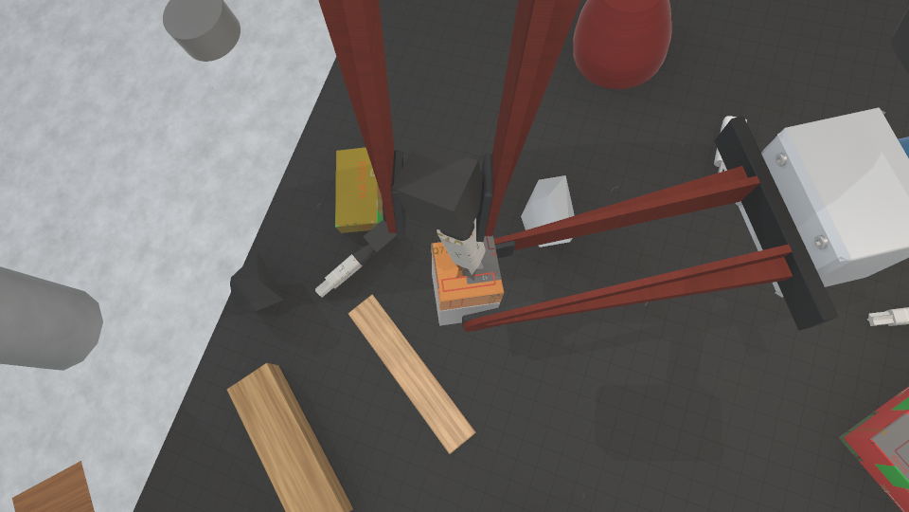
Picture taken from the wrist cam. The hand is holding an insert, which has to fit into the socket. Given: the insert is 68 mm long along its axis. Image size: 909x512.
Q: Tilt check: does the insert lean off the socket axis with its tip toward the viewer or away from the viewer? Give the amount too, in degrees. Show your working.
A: Tip at (472, 264)
50 mm back along its center line: (448, 206)
If it were straight, that would be at (485, 198)
The difference has a component of 11.6 px toward the viewer
At about 3.55 px/mm, that's 11.6 / 3.55 = 3.3 mm
Its tail end leans asin(3.3 / 50) = 4° that way, so its tip points away from the viewer
Answer: away, 4°

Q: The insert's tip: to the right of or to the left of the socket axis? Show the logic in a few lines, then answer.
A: Tip at (472, 264), socket at (467, 267)
Gap along the axis ≈ 0.9 mm
Pushed straight in, it lands at (472, 265)
Its miss has a component of 5.1 px to the right
Scale that way ≈ 2.96 px/mm
Offset = 5.1 / 2.96 = 1.7 mm
Answer: right

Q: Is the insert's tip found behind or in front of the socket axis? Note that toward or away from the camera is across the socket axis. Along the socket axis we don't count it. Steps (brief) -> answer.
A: Tip at (472, 264), socket at (467, 267)
Gap along the axis ≈ 0.9 mm
Pushed straight in, it lands at (472, 265)
Its miss has a component of 3.1 px away from the viewer
Scale that way ≈ 2.79 px/mm
Offset = 3.1 / 2.79 = 1.1 mm
Answer: behind

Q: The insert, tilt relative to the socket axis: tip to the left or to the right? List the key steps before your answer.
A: Tip at (472, 264)
50 mm back along its center line: (448, 206)
If it were straight, that would be at (485, 198)
The difference has a component of 35.1 px to the left
At about 3.92 px/mm, that's 35.1 / 3.92 = 9.0 mm
Its tail end leans asin(9.0 / 50) = 10° that way, so its tip points to the right
Answer: right
